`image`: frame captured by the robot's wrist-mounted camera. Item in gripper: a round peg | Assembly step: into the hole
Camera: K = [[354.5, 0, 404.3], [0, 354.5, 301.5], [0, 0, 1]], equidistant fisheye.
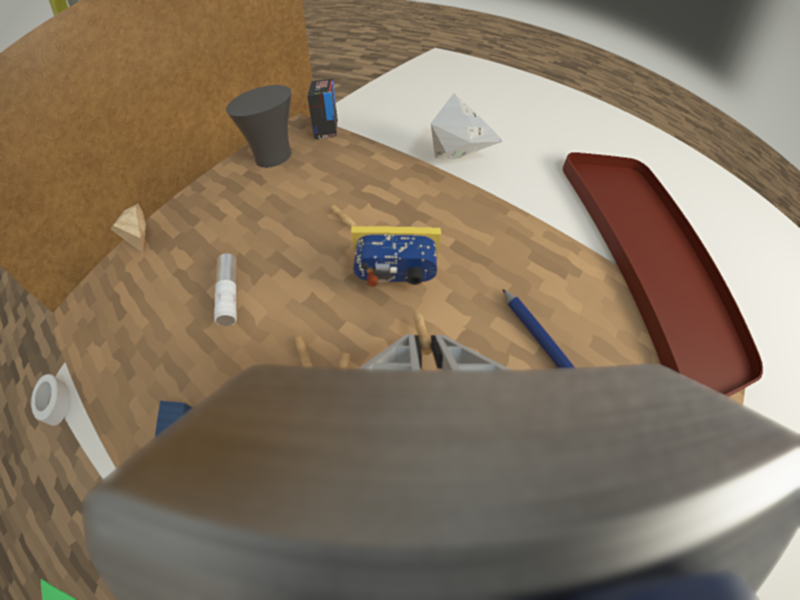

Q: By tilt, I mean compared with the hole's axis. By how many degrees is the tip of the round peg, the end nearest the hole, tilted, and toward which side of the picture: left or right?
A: 10° to the left

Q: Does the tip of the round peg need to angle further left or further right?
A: Further right

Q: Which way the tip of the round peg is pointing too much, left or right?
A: It points too much to the left.

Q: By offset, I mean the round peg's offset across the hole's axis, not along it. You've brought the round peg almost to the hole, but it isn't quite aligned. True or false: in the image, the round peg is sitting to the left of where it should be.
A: False

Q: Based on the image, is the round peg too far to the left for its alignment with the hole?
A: No

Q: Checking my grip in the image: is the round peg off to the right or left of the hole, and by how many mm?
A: Right, 1.5 mm

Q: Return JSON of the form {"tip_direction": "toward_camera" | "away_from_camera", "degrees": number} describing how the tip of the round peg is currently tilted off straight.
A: {"tip_direction": "away_from_camera", "degrees": 21}

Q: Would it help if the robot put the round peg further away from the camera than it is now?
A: No

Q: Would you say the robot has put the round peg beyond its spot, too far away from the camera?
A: Yes
